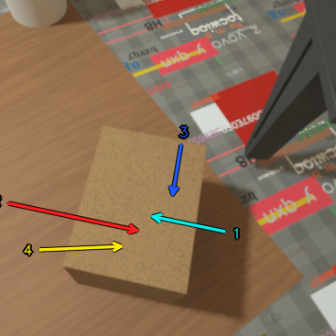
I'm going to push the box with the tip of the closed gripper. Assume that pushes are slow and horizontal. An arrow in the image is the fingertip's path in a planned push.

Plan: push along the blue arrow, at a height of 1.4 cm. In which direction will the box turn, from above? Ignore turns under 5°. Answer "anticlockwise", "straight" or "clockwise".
clockwise

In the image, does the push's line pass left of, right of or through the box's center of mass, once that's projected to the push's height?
Right of it

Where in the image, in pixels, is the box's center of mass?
[138, 218]

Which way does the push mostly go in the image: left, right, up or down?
down
